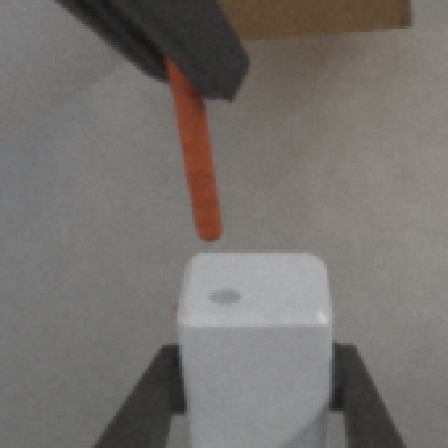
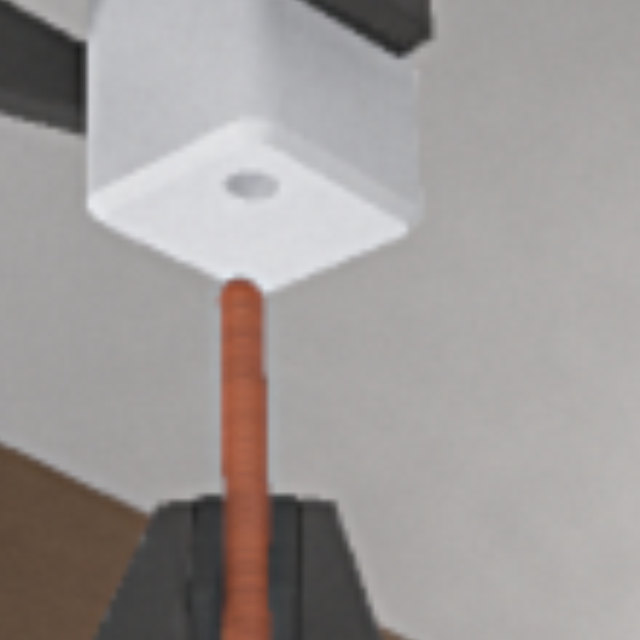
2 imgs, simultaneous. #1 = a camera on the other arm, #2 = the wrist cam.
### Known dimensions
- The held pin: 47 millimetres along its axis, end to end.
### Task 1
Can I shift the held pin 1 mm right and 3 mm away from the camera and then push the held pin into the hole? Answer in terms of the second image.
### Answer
Not yet. Swing the held pin's rear end 5 deg away from the camera, pivoting on its tip. Then make that move, and guide it straight in.
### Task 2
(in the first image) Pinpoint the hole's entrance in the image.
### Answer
(225, 296)
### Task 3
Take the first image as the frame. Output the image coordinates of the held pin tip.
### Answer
(211, 240)
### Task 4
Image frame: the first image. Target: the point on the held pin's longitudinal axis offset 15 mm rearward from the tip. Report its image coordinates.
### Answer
(195, 143)
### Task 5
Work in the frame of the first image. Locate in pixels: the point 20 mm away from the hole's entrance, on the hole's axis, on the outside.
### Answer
(216, 178)
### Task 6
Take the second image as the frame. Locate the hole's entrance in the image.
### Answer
(252, 186)
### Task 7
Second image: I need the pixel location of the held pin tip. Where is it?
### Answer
(241, 280)
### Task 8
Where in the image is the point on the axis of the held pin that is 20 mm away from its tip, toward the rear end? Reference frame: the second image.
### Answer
(245, 477)
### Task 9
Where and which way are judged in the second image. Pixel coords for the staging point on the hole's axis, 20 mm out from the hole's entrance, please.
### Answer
(257, 380)
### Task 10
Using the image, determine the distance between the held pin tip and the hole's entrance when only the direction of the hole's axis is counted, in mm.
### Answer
11
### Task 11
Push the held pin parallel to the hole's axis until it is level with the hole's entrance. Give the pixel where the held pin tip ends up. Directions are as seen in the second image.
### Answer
(239, 168)
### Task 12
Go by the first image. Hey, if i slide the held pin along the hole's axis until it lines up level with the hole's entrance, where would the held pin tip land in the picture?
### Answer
(216, 305)
